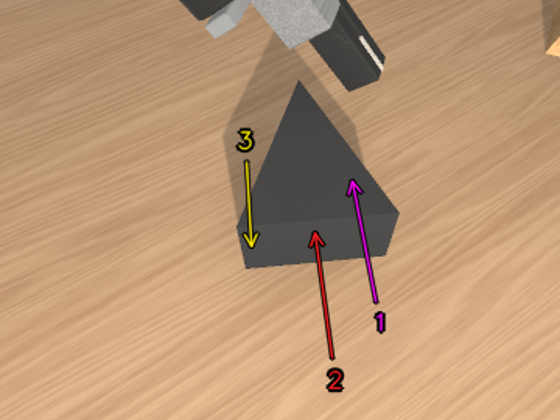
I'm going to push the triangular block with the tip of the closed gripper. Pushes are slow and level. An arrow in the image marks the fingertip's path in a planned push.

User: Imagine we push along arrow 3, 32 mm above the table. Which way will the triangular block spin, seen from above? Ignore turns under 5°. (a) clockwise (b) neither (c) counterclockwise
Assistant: c
